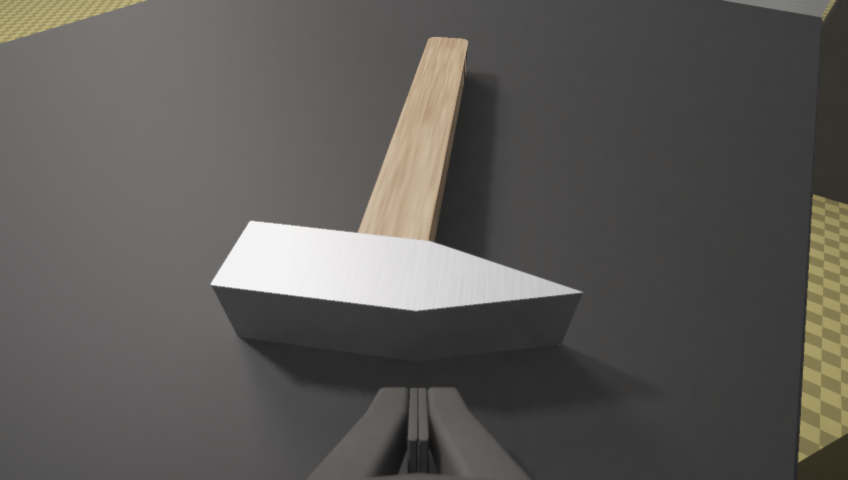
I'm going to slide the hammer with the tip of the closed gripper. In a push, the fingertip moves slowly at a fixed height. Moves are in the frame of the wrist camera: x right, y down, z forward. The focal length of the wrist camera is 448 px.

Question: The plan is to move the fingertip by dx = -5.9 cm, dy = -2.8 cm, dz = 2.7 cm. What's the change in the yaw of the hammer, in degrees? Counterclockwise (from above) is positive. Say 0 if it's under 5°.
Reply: -10

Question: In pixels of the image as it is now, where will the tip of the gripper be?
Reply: (258, 303)

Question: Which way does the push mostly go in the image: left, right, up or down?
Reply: left

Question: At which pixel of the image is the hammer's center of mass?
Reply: (378, 270)

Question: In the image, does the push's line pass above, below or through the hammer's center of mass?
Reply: Below it
